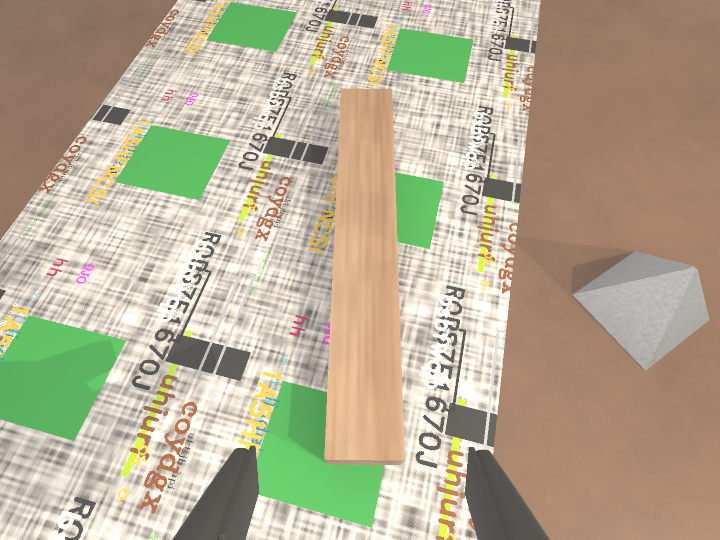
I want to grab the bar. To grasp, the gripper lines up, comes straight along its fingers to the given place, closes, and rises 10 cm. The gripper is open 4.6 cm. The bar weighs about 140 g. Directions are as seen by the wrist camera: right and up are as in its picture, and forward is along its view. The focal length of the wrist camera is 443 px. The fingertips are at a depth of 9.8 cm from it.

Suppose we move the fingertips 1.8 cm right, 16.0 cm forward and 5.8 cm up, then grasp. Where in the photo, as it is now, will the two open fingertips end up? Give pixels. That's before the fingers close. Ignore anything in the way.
[351, 245] and [430, 246]

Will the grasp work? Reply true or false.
false

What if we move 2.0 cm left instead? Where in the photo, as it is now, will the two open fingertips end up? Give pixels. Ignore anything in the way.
[167, 468] and [375, 470]

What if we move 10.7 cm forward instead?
[311, 364] and [410, 365]
